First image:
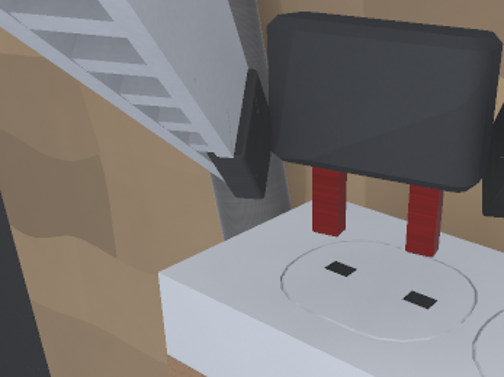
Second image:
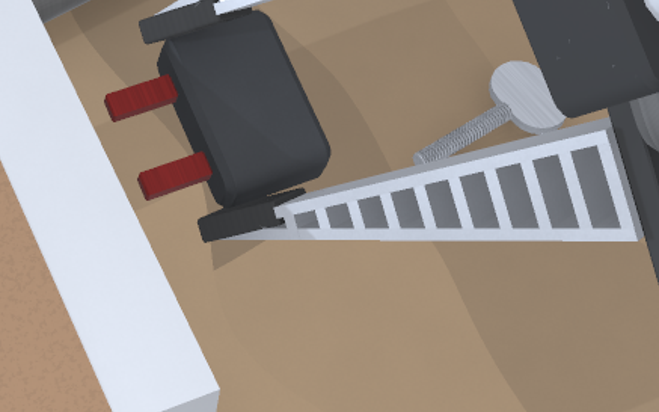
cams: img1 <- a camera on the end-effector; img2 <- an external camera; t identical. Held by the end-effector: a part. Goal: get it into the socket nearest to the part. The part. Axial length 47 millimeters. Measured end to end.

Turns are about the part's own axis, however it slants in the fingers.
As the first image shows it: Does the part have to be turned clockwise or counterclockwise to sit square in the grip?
counterclockwise

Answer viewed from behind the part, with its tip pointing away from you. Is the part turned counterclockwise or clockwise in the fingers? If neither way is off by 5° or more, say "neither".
clockwise

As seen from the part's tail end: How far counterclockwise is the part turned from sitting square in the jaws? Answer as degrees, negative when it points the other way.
-20

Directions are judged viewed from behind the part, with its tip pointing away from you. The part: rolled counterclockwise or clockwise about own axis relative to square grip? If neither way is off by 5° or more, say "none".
clockwise
